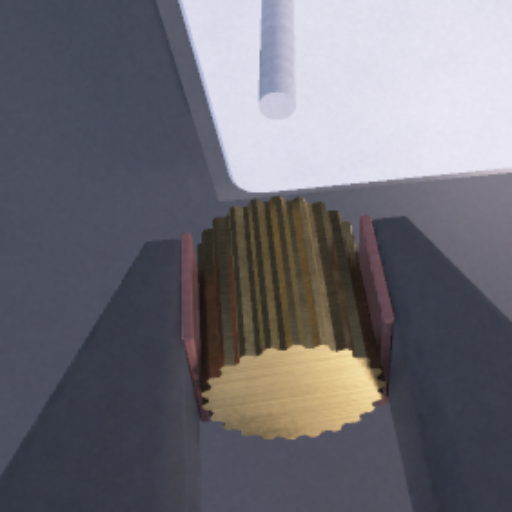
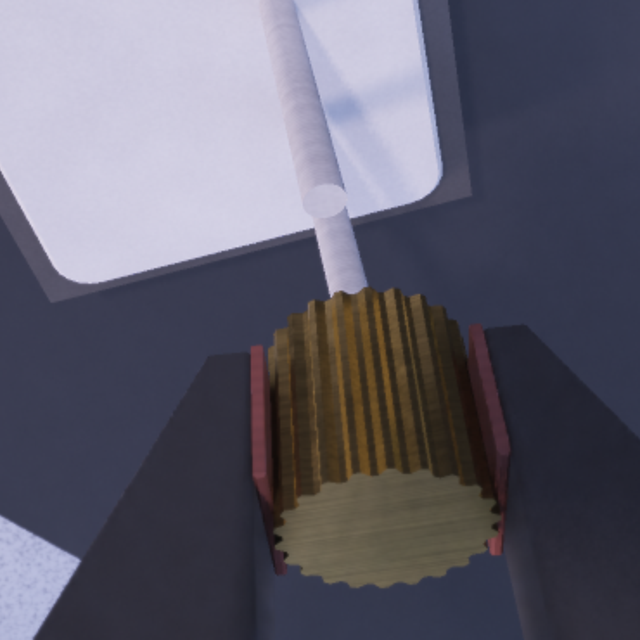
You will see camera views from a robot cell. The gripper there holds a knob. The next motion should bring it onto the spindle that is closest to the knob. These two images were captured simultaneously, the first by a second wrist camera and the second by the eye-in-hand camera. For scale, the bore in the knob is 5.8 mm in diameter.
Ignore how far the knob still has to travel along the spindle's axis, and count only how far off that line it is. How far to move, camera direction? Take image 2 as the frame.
1.5 mm away from the camera.

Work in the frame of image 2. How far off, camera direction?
1.5 mm too close to the camera.
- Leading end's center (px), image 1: (275, 249)
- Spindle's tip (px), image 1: (277, 106)
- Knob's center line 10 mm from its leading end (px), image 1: (284, 317)
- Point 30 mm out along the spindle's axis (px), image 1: (276, 274)
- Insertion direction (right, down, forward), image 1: [0.05, -0.68, 0.73]
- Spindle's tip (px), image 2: (325, 201)
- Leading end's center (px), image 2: (365, 353)
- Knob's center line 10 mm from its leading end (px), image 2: (375, 436)
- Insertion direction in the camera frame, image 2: [-0.15, -0.66, 0.73]
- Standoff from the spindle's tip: 2.50 cm
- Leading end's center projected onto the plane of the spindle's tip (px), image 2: (325, 192)
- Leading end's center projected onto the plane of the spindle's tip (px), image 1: (276, 113)
